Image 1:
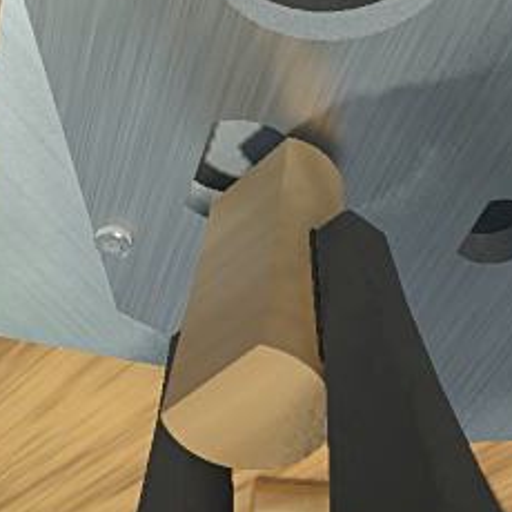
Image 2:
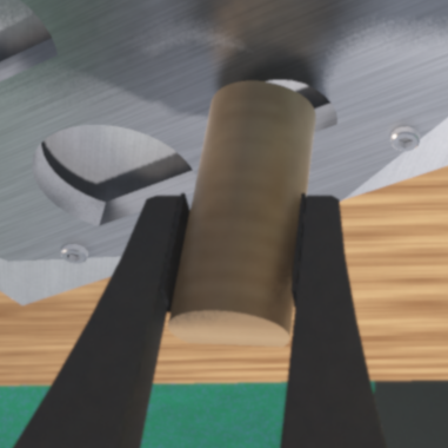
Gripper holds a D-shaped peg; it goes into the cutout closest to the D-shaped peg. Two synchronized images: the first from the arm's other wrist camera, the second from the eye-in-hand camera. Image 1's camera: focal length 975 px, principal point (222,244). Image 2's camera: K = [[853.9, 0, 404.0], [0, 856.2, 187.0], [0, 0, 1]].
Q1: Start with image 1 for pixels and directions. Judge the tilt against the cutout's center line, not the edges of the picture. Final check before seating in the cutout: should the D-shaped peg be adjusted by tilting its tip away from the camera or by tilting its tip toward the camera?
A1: It should be adjusted by tilting its tip 9° toward the camera.
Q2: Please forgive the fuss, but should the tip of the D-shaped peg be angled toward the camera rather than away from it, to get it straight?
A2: Yes
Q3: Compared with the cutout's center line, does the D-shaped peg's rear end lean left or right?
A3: left
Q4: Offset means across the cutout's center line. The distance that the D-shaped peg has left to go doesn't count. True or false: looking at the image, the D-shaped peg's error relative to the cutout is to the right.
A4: True
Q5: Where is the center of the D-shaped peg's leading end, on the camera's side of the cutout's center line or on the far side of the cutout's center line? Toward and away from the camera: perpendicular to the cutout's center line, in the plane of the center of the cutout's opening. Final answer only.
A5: far side
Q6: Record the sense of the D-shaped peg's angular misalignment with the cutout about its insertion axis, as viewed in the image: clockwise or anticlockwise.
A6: clockwise
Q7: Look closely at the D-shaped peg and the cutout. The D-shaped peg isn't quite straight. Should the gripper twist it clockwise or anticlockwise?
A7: anticlockwise
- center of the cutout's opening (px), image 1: (236,174)
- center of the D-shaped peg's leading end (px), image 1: (276,194)
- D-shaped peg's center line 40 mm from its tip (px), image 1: (248,390)
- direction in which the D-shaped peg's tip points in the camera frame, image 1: [0.12, -0.58, 0.80]
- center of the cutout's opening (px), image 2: (285,118)
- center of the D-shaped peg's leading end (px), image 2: (263,112)
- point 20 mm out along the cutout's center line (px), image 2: (275,198)
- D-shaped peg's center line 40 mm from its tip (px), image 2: (232,315)
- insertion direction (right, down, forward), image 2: [0.00, -0.76, 0.65]
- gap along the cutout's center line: 3.3 mm
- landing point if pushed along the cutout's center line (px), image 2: (265,100)
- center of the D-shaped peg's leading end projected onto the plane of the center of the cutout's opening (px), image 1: (276,179)
